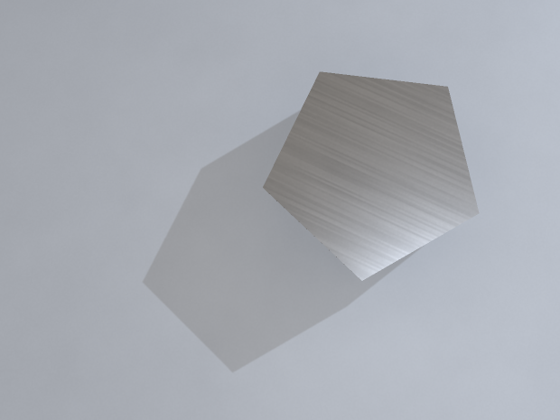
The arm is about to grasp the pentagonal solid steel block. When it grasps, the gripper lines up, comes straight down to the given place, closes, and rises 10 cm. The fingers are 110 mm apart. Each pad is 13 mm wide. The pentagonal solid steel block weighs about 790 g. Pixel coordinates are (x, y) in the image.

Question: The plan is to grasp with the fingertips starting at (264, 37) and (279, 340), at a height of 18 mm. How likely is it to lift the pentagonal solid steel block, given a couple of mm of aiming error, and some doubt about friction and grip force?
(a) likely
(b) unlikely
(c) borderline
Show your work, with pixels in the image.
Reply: Way in: clear.
The fingers overlap it by 11 mm from their tips.
They meet a corner or a slope.
That's too steep for friction to hold.
Answer: b
